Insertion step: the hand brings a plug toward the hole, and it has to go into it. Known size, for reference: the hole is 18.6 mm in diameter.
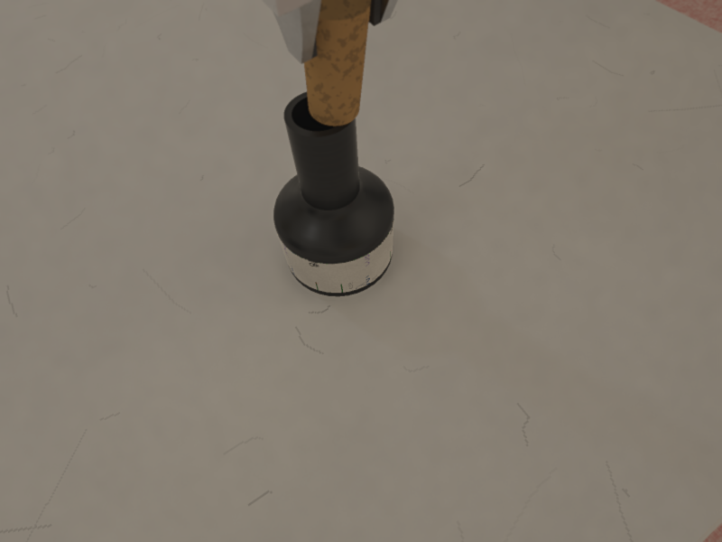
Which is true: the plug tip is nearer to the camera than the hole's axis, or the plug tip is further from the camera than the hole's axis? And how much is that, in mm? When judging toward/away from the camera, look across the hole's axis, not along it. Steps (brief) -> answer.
Lower end at (334, 106), hole at (319, 112)
Gap along the axis ≈ 1.1 mm
Pushed straight in, it lands at (334, 109)
Its miss has a component of 0.6 px further from the camera
Scale that way ≈ 1.99 px/mm
Offset = 0.6 / 1.99 = 0.3 mm
=> 0.3 mm further

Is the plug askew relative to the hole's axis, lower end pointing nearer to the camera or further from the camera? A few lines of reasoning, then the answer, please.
Lower end at (334, 106)
30 mm back along its center line: (334, 18)
If it were straight, that would be at (323, 12)
The difference has a component of 5.3 px nearer to the camera
At about 2.04 px/mm, that's 5.3 / 2.04 = 2.6 mm
Its top leans asin(2.6 / 30) = 5° that way, so its lower end points further from the camera
=> Further

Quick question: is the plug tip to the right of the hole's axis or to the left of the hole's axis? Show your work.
Lower end at (334, 106), hole at (319, 112)
Gap along the axis ≈ 1.1 mm
Pushed straight in, it lands at (334, 109)
Its miss has a component of 15.3 px to the right
Scale that way ≈ 3.02 px/mm
Offset = 15.3 / 3.02 = 5.1 mm
=> Right

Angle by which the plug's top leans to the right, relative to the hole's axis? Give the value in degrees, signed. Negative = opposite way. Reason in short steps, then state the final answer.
Lower end at (334, 106)
30 mm back along its center line: (334, 18)
If it were straight, that would be at (323, 12)
The difference has a component of 9.3 px to the right
At about 3.73 px/mm, that's 9.3 / 3.73 = 2.5 mm
Its top leans asin(2.5 / 30) = 5° that way, so its lower end points to the left
=> +5

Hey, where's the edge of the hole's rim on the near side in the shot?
(321, 131)

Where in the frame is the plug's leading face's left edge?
(308, 108)

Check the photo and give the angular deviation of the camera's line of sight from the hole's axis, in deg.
52

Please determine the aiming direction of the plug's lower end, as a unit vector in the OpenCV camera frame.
[-0.06, 0.45, 0.89]
